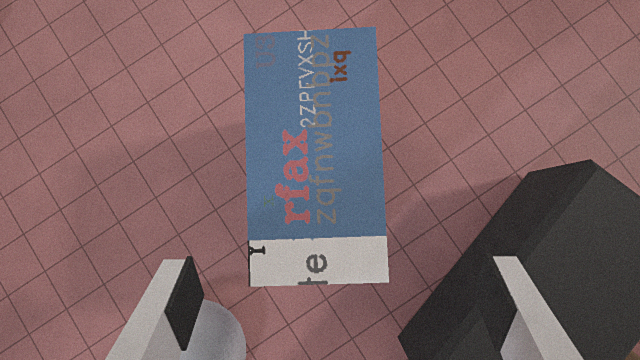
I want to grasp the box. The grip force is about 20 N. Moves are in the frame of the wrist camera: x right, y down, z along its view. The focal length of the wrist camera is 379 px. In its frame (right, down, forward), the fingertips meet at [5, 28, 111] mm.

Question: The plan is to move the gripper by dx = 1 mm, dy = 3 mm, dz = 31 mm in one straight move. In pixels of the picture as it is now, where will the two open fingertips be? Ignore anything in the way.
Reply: [228, 262] and [447, 260]

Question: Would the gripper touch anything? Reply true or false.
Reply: false

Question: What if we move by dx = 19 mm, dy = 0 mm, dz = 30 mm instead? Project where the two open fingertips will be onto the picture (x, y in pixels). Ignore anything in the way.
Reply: [274, 255] and [496, 253]

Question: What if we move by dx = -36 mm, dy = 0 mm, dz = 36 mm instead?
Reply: [135, 252] and [344, 250]
